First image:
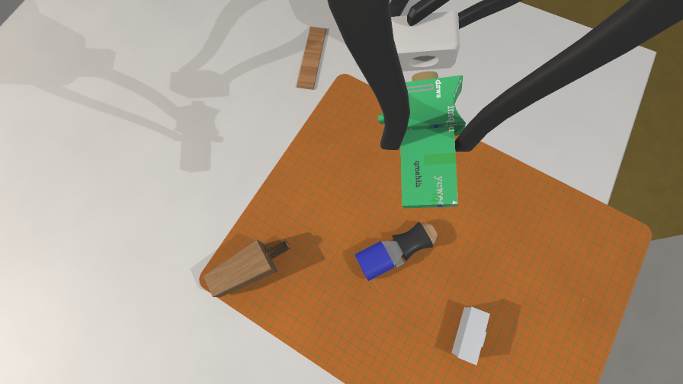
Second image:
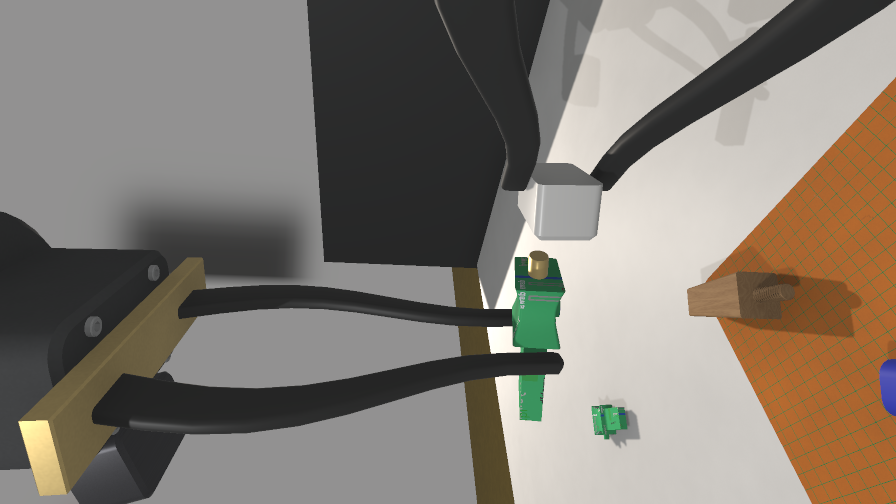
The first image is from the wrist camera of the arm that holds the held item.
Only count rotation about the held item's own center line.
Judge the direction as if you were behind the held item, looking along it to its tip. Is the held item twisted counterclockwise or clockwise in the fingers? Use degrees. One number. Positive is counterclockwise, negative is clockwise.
16
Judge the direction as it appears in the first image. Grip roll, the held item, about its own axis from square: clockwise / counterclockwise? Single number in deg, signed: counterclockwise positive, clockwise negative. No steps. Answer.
16
